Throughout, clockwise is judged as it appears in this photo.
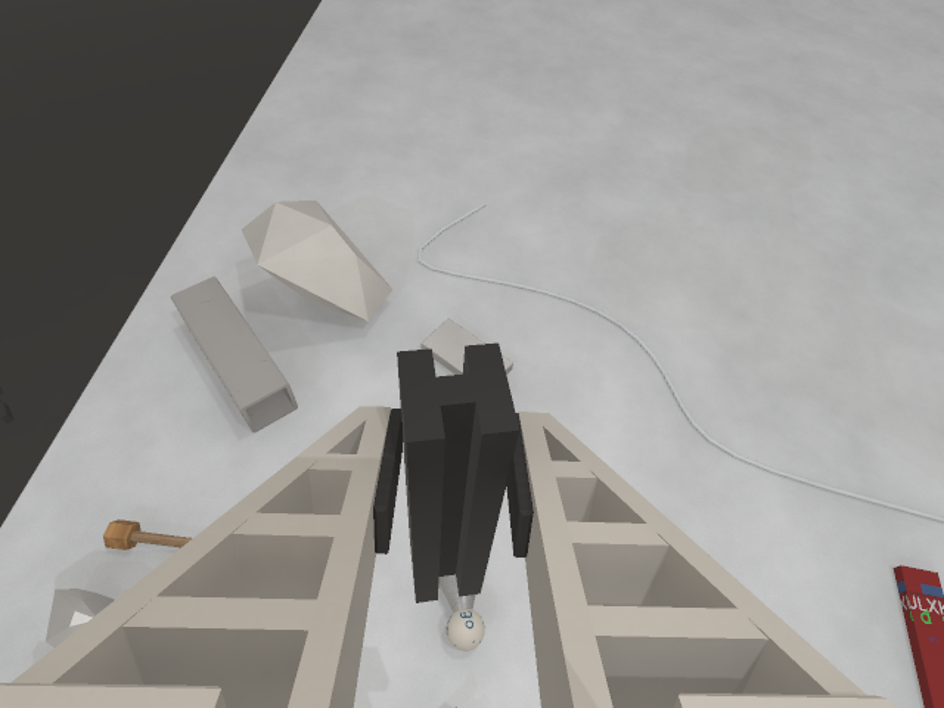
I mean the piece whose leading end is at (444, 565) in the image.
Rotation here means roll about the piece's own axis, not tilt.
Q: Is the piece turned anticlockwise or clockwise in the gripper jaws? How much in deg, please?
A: anticlockwise, 9.3 deg
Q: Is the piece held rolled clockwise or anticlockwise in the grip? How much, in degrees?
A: anticlockwise, 9.3 deg
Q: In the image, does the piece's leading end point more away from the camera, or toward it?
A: away
